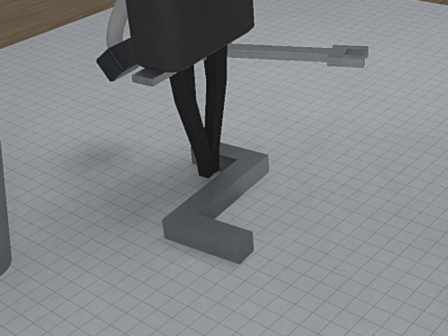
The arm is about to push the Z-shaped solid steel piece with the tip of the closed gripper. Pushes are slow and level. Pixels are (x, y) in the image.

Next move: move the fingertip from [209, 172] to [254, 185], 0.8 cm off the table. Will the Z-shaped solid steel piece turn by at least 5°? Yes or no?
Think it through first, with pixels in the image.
In the image, it goes mostly right.
The center of mass is at [219, 194].
The push's line passes above the center of mass.
Pushing right, above the center of mass, turns it clockwise.
Answer: Yes
